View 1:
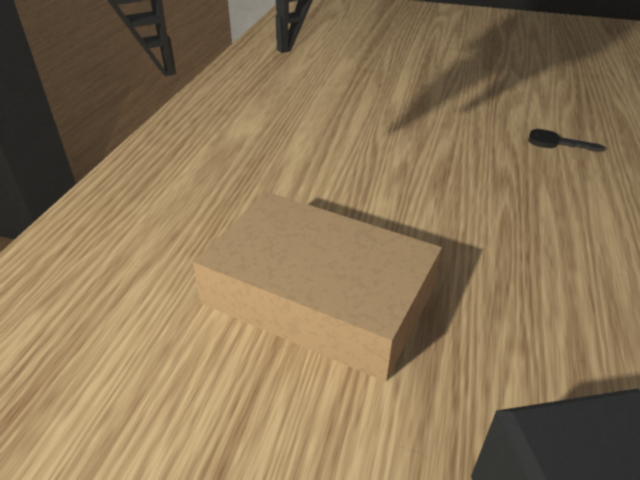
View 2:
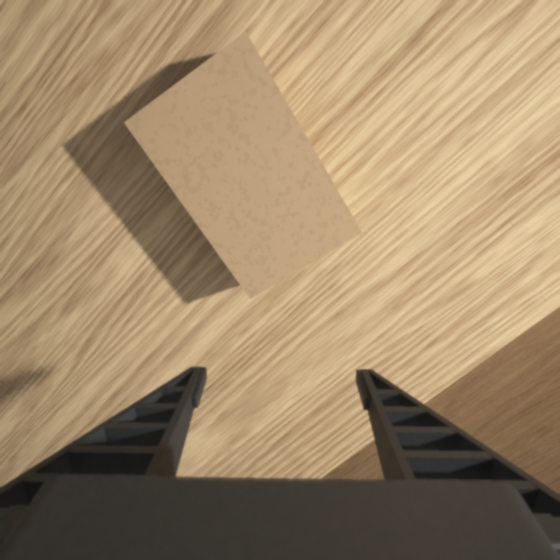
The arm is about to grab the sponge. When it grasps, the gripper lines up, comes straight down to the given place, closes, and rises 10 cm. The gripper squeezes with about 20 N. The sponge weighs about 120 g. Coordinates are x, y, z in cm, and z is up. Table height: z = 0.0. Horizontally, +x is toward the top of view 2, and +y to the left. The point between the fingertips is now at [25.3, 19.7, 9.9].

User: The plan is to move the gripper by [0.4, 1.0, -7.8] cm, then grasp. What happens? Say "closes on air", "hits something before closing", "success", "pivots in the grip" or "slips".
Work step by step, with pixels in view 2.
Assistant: Open fingertips: [215, 273] and [308, 274]
Their height above the table: 2.1 cm
Way in: clear.
The fingers overlap it by 0.5 cm from their tips.
They meet a corner or a slope.
That's too steep for friction to hold.
Answer: slips

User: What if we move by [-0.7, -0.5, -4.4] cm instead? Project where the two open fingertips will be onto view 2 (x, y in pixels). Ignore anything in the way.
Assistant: [240, 327] and [349, 328]

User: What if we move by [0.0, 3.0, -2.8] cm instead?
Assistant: [140, 329] and [261, 331]

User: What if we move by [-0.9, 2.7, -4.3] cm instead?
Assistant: [161, 333] and [271, 334]

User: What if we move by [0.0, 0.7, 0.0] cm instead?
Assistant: [183, 372] and [332, 374]

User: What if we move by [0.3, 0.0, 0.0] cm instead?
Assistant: [206, 364] and [356, 366]

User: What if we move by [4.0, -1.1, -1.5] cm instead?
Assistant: [244, 232] and [392, 233]
